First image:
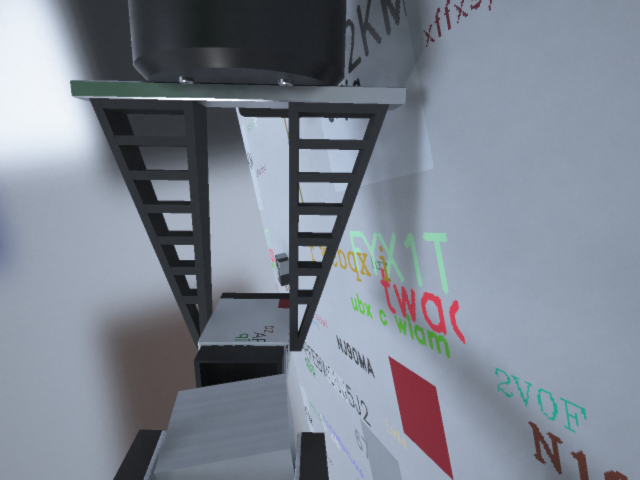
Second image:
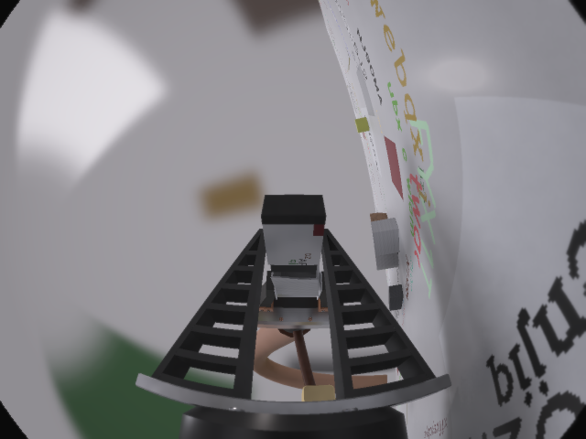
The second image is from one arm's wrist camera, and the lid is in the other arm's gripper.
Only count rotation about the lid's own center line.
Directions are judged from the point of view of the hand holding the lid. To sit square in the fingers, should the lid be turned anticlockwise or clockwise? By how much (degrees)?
7 deg clockwise
